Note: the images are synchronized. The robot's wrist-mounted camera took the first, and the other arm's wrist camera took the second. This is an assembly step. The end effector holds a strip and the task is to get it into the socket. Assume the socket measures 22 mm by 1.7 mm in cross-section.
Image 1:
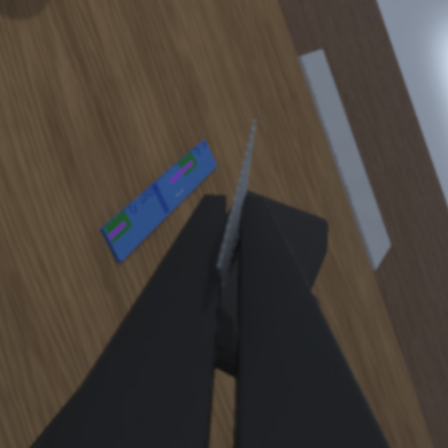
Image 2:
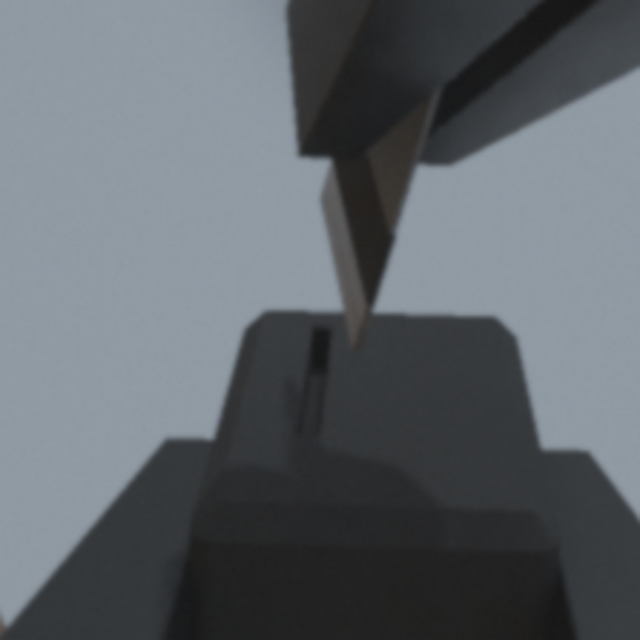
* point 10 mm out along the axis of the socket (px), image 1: (233, 230)
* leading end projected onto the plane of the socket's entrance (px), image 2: (336, 392)
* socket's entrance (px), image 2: (315, 374)
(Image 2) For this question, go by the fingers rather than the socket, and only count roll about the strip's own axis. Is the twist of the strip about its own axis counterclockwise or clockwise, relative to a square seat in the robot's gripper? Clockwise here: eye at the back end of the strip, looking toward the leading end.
clockwise
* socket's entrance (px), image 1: (237, 248)
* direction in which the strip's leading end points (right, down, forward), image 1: [0.01, 0.37, 0.93]
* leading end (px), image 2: (338, 269)
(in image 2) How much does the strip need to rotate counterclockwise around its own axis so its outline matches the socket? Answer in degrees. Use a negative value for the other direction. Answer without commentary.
-11
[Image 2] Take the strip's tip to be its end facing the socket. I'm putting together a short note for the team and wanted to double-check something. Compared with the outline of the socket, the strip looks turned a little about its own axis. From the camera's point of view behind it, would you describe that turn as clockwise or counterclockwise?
Counterclockwise
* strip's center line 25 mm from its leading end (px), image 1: (234, 226)
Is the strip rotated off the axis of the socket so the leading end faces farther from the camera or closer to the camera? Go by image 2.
farther
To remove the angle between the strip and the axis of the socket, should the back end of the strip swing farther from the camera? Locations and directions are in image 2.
yes
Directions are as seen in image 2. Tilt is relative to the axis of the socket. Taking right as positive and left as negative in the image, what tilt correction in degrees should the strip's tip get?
13°
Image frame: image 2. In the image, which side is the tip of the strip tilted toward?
Left
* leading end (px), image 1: (233, 245)
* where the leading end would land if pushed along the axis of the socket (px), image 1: (238, 264)
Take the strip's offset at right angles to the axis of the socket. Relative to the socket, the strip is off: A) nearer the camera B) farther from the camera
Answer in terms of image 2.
A
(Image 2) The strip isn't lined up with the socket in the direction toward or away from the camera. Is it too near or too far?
Too near
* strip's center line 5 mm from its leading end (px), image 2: (354, 215)
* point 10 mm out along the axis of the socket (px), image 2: (317, 258)
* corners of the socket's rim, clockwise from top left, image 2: (312, 325), (331, 326), (318, 433), (296, 432)
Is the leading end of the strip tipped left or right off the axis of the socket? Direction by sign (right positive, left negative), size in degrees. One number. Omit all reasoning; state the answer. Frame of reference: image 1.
-3
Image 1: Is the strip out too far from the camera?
No
